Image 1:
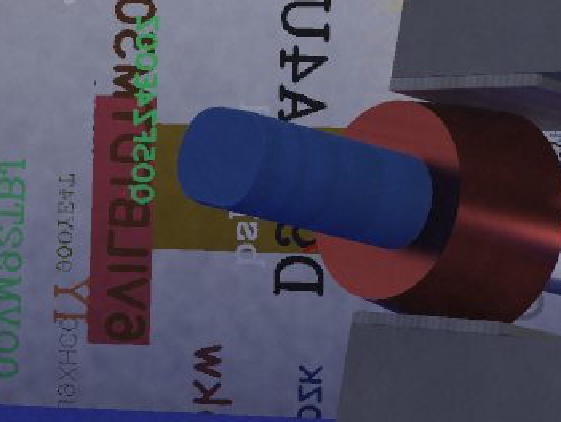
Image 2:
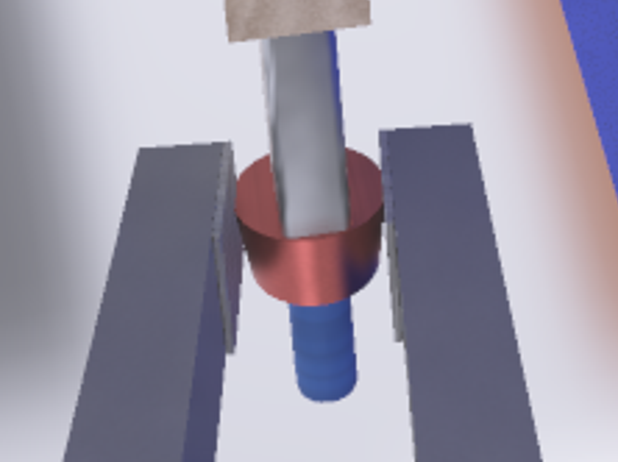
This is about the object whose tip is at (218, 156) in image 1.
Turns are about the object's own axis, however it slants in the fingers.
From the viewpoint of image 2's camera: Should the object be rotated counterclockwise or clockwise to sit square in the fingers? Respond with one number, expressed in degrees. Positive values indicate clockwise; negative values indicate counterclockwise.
7
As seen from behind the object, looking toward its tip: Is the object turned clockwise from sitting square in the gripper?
no
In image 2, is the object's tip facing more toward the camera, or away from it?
away
